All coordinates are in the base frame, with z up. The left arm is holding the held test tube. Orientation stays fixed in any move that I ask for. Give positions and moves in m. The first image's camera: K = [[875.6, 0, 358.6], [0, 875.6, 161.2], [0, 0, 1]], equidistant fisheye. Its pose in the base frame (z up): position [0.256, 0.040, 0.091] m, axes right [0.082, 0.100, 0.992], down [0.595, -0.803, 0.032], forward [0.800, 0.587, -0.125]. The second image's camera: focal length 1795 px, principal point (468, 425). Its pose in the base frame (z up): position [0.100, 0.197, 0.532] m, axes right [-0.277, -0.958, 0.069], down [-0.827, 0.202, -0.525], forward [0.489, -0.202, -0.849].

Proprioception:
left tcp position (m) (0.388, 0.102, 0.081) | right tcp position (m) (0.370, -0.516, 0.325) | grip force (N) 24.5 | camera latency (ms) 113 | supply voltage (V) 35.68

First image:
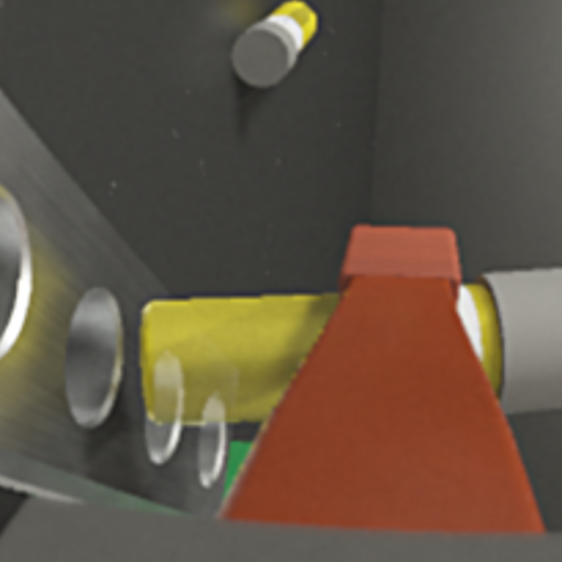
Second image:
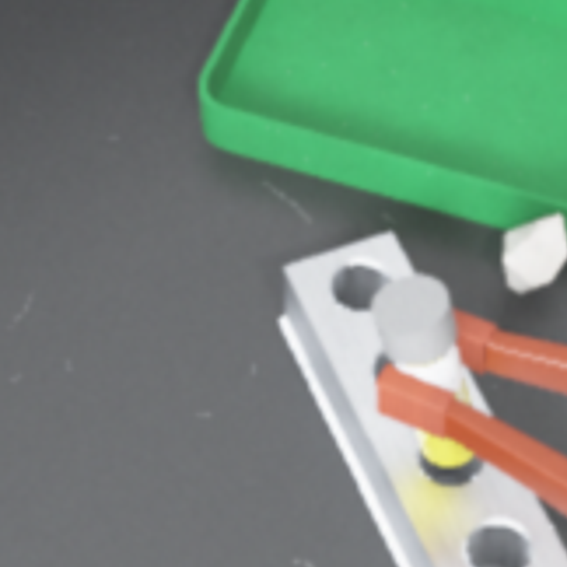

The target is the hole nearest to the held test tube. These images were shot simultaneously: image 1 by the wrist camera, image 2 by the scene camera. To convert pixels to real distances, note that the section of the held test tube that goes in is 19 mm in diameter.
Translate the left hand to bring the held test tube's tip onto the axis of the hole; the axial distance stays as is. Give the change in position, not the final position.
(0.000, 0.000, 0.000)
